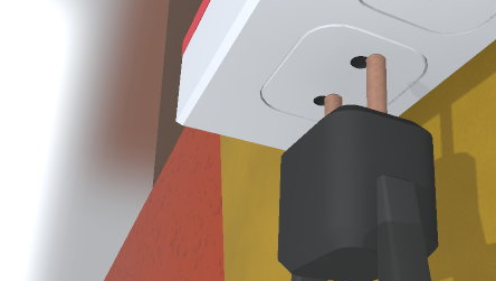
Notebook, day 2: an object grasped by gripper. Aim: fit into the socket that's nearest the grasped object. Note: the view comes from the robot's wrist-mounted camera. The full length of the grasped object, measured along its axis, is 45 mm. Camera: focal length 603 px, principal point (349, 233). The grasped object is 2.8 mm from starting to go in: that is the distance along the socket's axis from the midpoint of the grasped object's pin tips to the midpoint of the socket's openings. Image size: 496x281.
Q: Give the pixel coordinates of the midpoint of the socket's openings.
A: (340, 82)
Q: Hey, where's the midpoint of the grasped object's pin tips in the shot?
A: (353, 78)
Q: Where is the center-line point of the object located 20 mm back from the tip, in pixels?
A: (354, 158)
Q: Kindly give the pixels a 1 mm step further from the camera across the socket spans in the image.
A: 2.3
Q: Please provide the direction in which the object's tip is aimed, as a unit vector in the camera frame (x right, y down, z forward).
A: [-0.01, -0.95, 0.30]
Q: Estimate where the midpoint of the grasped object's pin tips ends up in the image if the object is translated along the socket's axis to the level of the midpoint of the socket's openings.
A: (353, 68)
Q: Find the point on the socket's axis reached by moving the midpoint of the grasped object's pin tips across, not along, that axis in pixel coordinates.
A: (340, 92)
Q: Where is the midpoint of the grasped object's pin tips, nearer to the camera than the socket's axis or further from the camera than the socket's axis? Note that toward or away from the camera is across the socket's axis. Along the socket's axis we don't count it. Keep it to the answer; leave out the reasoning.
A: Nearer
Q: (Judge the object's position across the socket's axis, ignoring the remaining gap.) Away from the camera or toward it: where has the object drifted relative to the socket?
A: Toward it
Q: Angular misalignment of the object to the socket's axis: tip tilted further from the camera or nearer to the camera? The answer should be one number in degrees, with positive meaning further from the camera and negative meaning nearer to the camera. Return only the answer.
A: -1
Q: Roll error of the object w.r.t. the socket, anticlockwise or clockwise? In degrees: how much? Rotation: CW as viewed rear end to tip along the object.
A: Clockwise, 1°
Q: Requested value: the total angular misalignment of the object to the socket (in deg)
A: 1°
